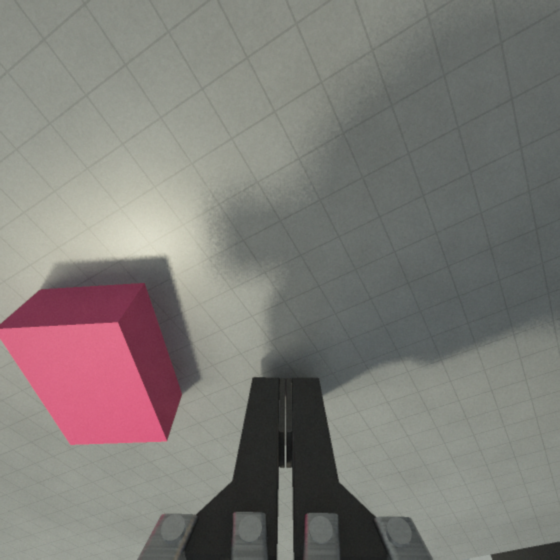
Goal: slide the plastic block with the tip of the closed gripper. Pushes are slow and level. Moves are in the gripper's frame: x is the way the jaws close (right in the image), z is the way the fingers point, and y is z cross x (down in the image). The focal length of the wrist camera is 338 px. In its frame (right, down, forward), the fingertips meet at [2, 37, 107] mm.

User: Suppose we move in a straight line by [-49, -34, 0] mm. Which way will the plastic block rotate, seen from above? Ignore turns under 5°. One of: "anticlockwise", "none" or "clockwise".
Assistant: anticlockwise

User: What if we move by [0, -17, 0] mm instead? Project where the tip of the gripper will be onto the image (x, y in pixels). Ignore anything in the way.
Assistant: [285, 357]

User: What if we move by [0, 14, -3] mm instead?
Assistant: [285, 431]
